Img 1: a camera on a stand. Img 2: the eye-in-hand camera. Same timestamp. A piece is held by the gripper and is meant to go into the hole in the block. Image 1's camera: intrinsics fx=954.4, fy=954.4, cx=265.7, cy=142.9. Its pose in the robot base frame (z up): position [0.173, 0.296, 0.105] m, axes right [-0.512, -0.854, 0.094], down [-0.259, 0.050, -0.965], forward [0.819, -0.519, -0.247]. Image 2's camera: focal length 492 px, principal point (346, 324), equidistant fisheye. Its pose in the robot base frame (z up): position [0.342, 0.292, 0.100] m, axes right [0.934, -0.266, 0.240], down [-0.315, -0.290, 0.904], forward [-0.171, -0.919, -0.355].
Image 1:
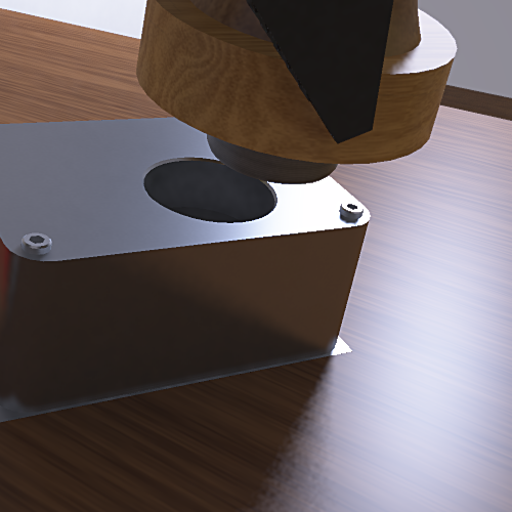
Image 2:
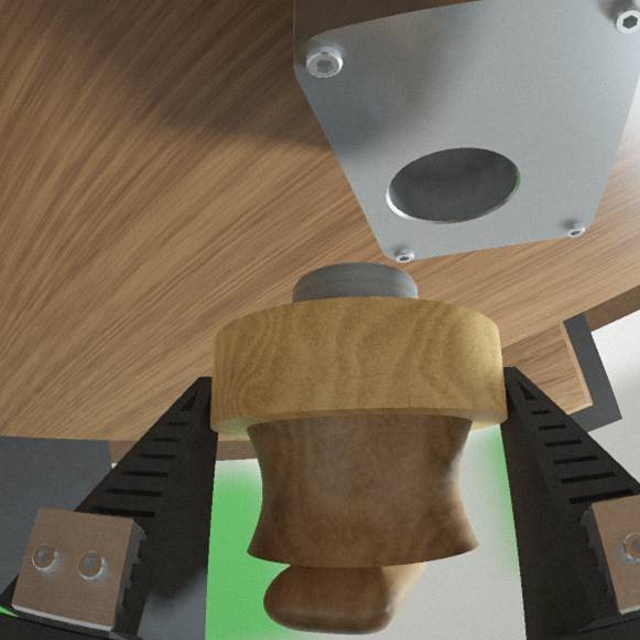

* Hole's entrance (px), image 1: (210, 188)
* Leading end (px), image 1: (271, 152)
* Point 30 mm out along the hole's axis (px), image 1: (232, 66)
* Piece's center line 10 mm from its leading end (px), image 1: (281, 107)
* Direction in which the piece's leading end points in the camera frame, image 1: [-0.20, 0.88, 0.42]
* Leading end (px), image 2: (354, 287)
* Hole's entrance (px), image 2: (454, 190)
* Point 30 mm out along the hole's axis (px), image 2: (475, 312)
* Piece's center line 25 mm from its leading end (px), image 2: (358, 404)
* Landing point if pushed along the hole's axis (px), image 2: (348, 203)
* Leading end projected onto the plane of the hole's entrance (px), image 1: (252, 244)
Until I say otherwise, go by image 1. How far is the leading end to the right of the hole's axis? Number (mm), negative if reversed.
11.4
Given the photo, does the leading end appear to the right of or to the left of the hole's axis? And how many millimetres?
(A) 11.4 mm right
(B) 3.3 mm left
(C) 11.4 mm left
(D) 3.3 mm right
A
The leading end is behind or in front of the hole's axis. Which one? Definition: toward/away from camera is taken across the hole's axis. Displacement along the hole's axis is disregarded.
In front
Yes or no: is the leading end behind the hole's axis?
No
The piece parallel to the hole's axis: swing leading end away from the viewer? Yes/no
No
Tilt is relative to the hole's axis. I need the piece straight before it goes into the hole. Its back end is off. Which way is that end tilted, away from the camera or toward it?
Toward the camera.
